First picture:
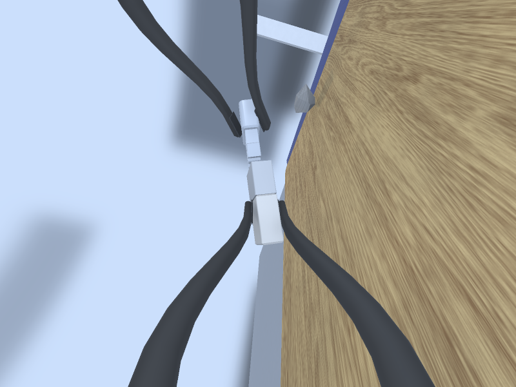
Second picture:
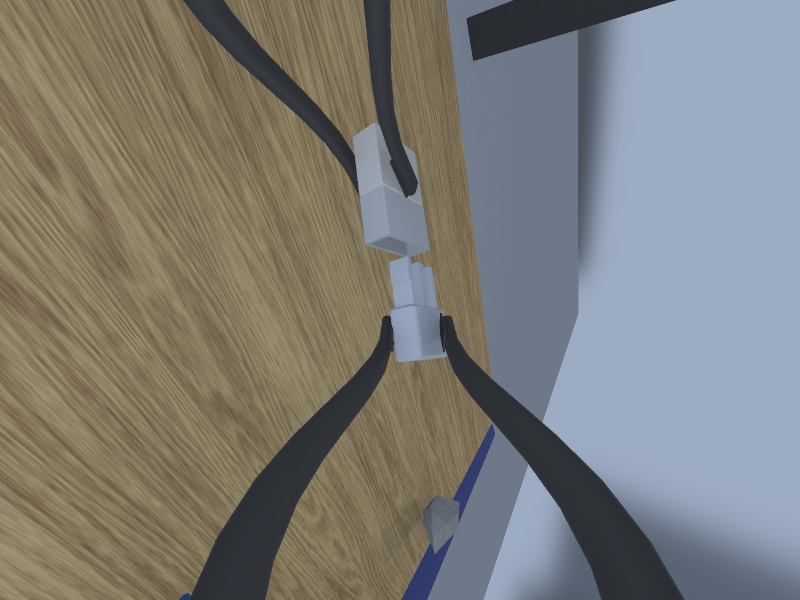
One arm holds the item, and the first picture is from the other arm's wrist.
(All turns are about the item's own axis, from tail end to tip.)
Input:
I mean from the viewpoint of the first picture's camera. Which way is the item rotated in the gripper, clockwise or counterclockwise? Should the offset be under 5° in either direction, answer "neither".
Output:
Clockwise
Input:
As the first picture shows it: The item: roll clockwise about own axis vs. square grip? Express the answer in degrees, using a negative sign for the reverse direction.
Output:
29
